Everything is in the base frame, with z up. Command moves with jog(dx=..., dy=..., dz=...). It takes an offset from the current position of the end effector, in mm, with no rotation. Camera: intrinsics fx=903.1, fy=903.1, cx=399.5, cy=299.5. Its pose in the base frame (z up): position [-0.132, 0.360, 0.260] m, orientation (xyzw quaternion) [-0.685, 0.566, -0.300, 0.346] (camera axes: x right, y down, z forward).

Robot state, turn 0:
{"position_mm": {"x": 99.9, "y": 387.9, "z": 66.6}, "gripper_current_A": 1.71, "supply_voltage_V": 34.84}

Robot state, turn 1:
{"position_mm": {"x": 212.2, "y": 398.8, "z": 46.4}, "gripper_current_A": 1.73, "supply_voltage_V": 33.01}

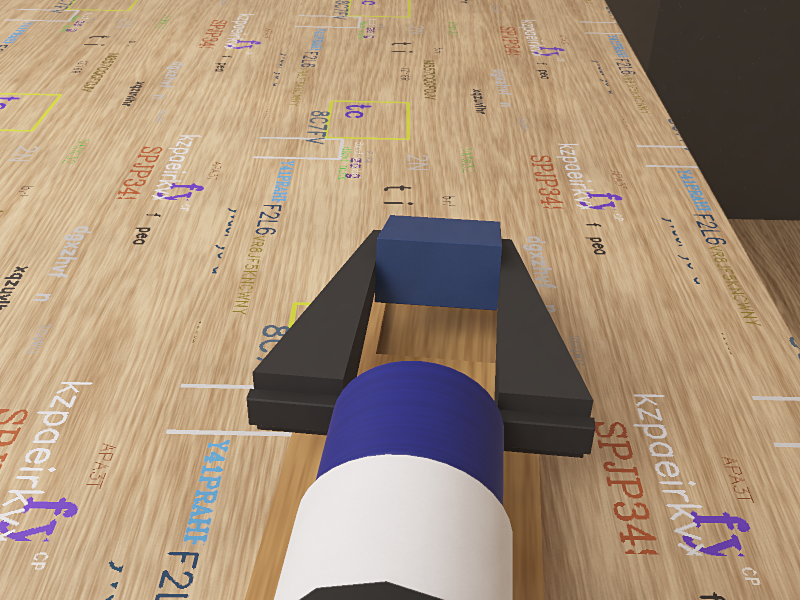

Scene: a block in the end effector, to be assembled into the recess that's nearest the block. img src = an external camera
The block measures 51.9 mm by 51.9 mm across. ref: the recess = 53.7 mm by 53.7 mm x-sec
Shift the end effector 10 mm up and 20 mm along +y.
jog(dx=0.0, dy=20.0, dz=10.0)
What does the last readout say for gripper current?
1.73 A
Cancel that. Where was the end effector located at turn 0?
{"x": 99.9, "y": 387.9, "z": 66.6}
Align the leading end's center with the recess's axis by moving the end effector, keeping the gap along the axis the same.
jog(dx=0.8, dy=-1.6, dz=0.0)
